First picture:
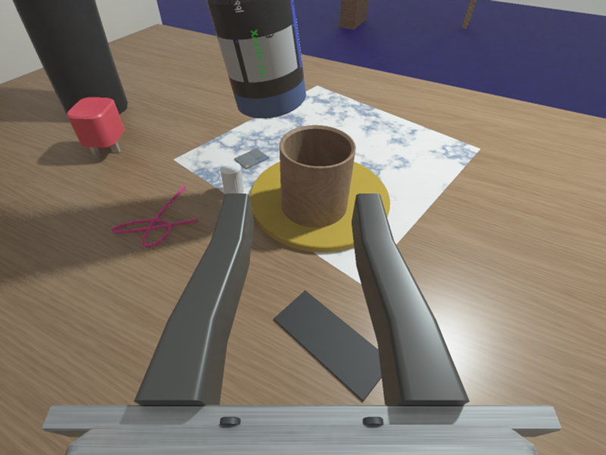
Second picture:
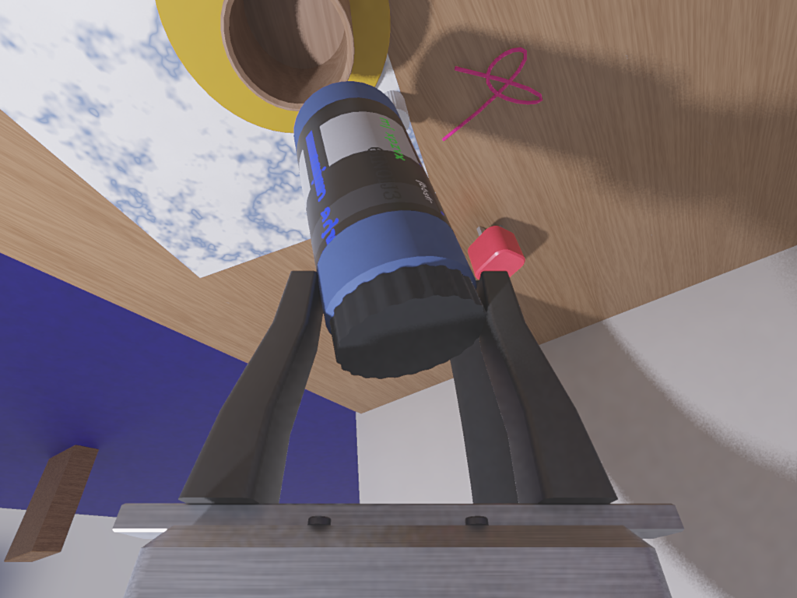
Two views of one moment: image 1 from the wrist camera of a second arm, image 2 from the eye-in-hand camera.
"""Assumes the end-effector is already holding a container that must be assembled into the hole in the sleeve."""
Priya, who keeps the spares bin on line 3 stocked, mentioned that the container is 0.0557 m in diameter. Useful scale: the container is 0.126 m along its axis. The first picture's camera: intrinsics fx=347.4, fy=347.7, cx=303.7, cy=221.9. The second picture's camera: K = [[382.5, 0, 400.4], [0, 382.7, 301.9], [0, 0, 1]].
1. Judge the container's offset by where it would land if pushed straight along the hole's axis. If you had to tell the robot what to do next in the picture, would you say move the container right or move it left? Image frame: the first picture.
I'd say move it right.
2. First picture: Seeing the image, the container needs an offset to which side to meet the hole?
The right
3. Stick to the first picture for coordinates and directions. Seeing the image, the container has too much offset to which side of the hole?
The left
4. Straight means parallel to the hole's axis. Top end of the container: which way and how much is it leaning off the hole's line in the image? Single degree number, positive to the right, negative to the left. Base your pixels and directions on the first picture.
-9°
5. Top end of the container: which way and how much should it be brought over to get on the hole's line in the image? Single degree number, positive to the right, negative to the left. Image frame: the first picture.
9°
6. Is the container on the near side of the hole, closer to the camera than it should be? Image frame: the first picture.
No
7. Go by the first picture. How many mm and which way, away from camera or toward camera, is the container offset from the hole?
15.2 mm away from the camera.
